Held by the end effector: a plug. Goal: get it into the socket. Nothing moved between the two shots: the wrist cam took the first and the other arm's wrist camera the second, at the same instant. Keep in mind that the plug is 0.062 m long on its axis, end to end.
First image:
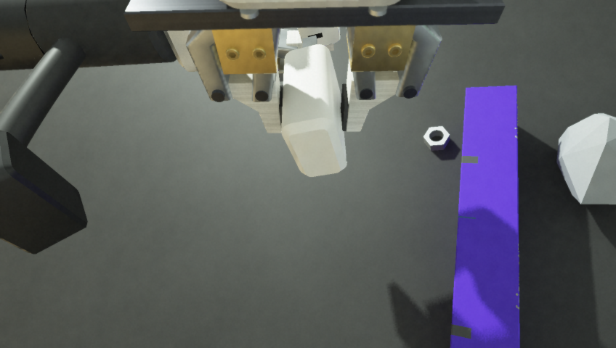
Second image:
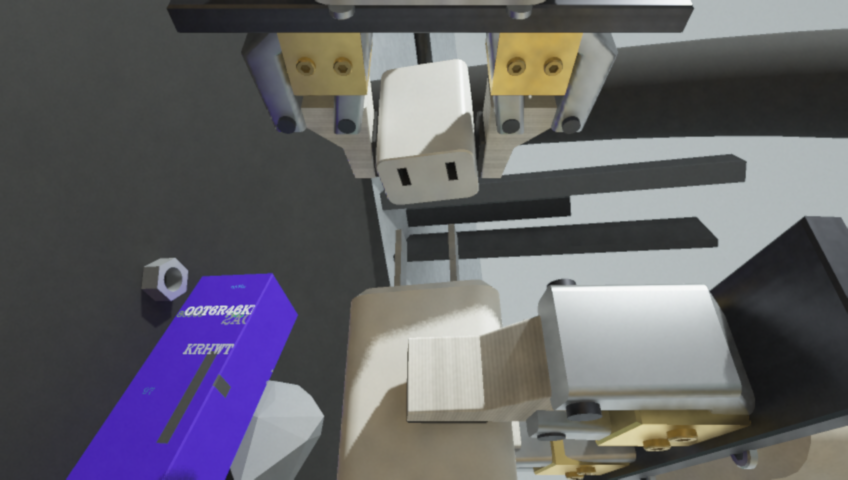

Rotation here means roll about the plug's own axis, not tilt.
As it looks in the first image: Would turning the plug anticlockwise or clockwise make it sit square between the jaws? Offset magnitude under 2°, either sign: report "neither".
clockwise

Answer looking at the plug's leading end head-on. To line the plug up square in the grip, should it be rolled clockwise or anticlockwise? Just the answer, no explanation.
anticlockwise

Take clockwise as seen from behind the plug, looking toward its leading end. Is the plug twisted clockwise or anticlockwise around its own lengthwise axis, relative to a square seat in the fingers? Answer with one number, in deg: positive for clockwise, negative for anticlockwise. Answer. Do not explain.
-14

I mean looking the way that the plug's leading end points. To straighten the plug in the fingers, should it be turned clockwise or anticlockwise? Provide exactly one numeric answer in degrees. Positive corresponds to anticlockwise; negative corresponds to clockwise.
-14
